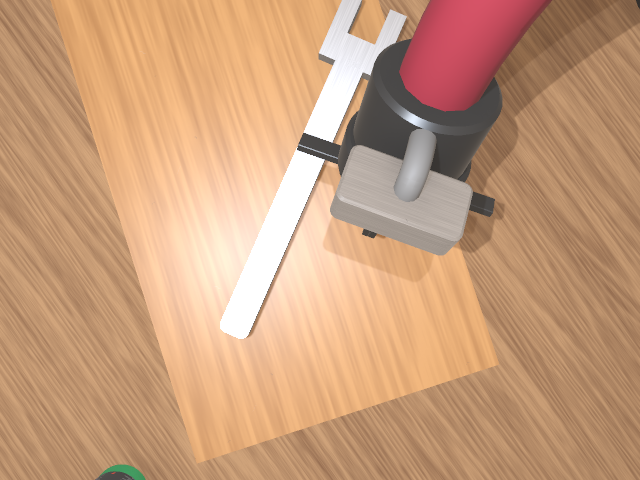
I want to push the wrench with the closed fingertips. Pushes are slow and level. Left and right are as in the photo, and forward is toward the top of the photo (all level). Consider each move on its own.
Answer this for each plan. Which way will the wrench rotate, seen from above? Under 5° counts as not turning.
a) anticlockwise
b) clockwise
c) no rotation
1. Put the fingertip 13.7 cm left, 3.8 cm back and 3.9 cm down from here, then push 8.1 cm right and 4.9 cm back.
a
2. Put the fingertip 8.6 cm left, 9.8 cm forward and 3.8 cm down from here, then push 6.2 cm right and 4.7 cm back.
c
